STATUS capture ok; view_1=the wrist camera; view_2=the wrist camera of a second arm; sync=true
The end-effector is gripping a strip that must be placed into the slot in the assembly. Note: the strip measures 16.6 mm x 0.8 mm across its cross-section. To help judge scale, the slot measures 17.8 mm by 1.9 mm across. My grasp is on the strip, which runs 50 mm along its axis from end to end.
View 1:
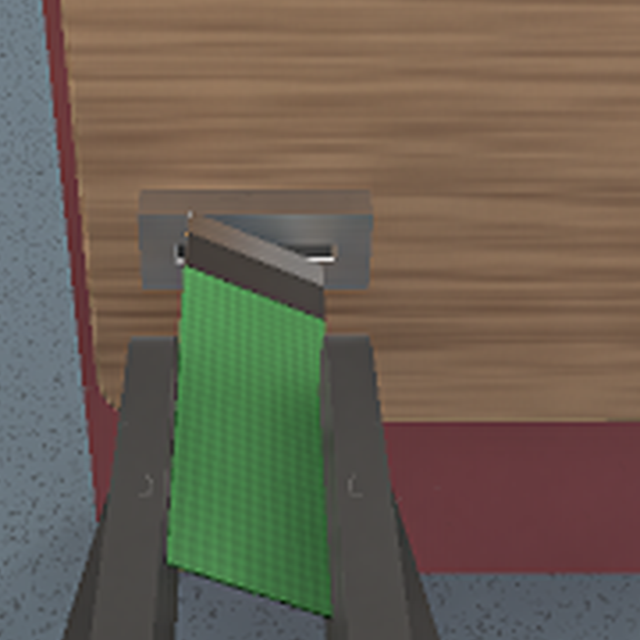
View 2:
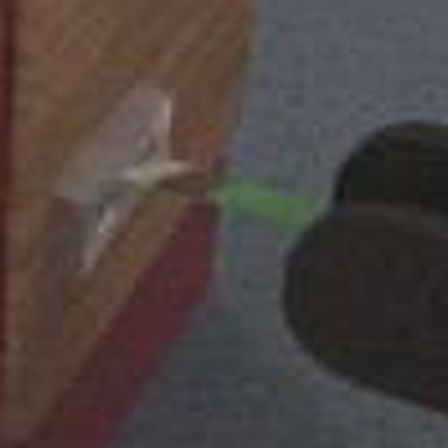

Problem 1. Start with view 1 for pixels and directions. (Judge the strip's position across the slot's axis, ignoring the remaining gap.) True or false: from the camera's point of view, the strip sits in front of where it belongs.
True
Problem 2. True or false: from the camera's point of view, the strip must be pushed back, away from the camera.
True
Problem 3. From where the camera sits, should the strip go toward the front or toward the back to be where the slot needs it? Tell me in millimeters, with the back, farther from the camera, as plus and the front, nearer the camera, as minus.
+3.0 mm
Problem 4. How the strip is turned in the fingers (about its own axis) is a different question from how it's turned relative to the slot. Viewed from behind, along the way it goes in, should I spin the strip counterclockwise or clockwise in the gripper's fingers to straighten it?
counterclockwise
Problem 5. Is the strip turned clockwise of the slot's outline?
Yes.
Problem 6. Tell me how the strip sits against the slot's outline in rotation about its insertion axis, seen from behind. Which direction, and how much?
Clockwise, 27 degrees
